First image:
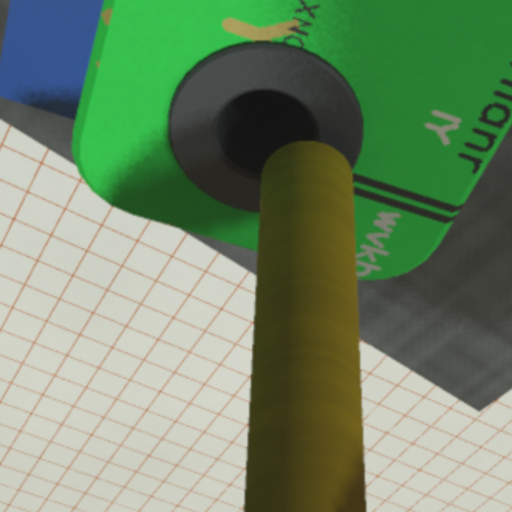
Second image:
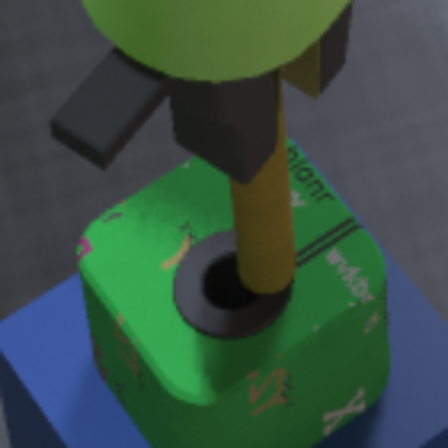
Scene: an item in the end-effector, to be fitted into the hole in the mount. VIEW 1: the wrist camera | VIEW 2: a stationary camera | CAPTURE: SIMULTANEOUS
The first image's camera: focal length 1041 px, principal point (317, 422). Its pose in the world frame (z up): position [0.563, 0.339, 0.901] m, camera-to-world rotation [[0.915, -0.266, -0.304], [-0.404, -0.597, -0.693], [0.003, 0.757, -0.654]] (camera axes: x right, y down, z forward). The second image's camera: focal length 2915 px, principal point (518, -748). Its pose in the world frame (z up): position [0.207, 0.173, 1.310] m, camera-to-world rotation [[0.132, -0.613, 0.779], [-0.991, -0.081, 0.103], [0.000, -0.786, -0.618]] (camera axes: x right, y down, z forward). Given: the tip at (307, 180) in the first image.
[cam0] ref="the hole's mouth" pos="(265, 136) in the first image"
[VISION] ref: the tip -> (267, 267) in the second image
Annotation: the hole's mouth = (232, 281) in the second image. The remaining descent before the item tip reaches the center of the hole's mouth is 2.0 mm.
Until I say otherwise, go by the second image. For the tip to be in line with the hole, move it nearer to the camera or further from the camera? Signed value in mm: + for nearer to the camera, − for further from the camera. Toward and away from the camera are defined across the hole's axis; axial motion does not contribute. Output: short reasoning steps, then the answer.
The second image: tip at (267, 267), hole at (232, 281)
The first image: tip at (307, 180), hole at (265, 136)
Let g be the gap along the axis, d the offset away from the second image's camera, and s the offset to the right in the second image
s ≈ 7.1 mm
In the second image it looks 1.5 mm out along the axis: 0.54 g + 0.84 d - 0.01 s = 1.5
In the first image it looks 4.9 mm out along the axis: 0.56 g - 0.59 d + 0.58 s = 4.9
Solving: g = 2.0 mm, d = 0.6 mm
Answer: 0.6
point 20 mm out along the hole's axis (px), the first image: (260, 241)
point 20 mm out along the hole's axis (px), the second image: (226, 222)
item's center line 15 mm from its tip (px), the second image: (263, 223)
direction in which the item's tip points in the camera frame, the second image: [0.00, 0.79, 0.62]
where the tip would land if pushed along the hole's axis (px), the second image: (268, 273)
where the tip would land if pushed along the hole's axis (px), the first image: (307, 170)

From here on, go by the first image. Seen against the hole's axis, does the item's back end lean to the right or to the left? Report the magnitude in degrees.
0 deg
